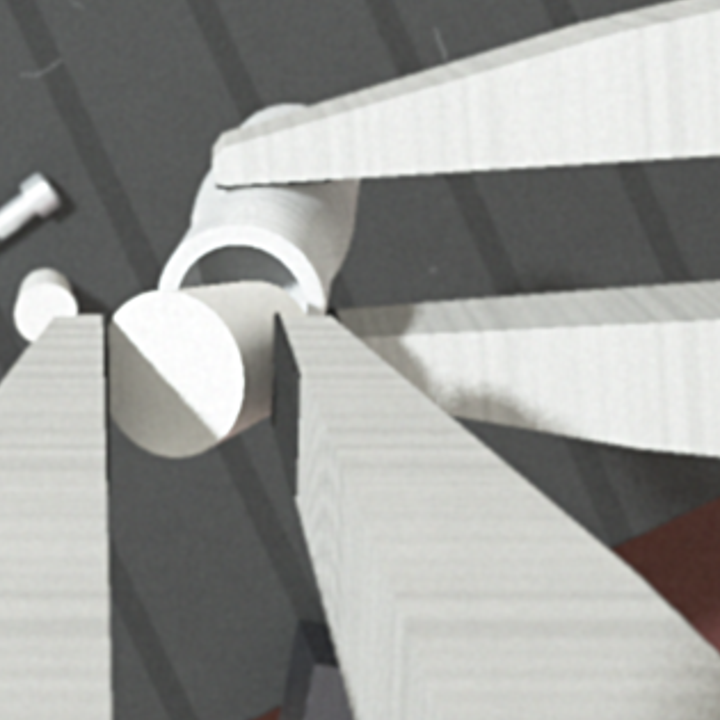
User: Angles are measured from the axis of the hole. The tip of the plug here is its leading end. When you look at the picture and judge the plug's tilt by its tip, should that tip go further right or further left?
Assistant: The tip should go further left.
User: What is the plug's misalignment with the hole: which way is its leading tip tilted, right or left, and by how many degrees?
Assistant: Right, 21 degrees
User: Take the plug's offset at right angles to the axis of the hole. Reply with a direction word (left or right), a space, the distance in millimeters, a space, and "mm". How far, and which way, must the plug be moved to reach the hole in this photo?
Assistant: left 3.6 mm
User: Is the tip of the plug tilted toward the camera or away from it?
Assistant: away
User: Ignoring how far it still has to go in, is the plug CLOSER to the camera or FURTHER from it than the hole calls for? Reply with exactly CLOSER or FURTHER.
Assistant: FURTHER
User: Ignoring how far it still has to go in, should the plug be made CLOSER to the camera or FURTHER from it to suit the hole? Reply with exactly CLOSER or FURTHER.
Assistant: CLOSER
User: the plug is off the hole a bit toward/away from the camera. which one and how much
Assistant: away, 1.0 mm
